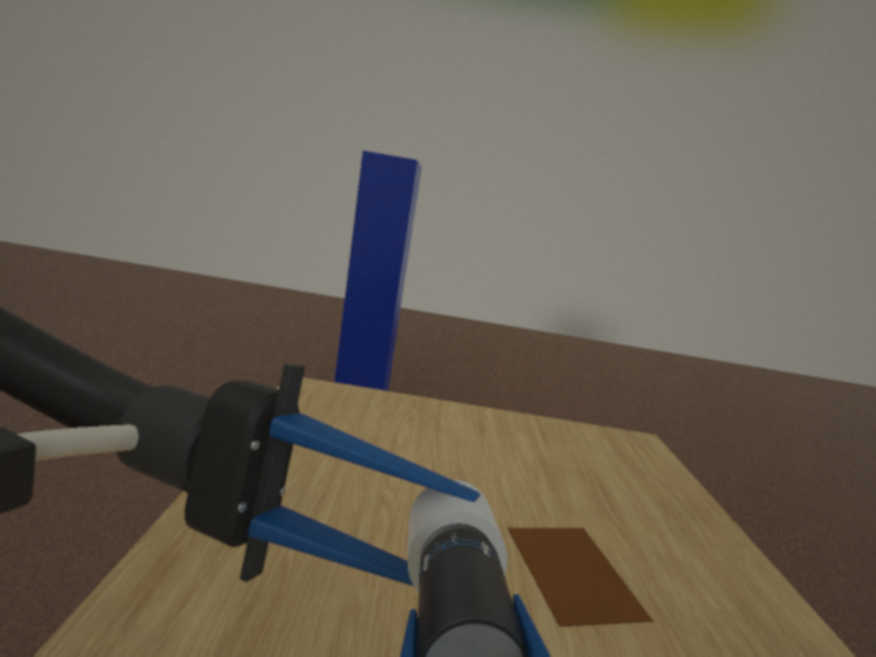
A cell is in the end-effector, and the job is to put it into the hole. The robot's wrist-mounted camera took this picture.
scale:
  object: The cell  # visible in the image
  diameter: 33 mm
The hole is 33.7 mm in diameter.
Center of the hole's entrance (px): (457, 560)
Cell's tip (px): (460, 568)
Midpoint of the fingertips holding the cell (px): (466, 616)
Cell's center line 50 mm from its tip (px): (470, 650)
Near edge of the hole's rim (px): (451, 523)
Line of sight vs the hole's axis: 27°
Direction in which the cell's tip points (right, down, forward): [-0.02, -0.02, 1.00]
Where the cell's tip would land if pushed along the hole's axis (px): (456, 548)
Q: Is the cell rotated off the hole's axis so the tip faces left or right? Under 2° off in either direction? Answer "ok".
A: ok
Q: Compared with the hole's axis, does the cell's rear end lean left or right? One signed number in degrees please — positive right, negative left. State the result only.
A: -1
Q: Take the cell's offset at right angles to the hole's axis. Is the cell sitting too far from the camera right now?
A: No
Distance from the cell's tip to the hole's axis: 5.6 mm
